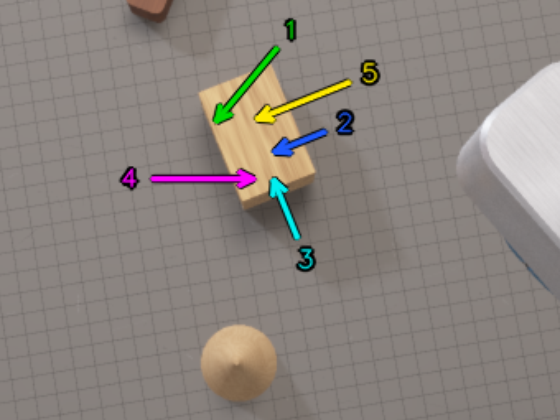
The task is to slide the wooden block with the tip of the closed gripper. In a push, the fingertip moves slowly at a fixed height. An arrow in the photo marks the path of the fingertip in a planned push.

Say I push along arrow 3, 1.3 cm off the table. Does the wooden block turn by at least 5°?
No
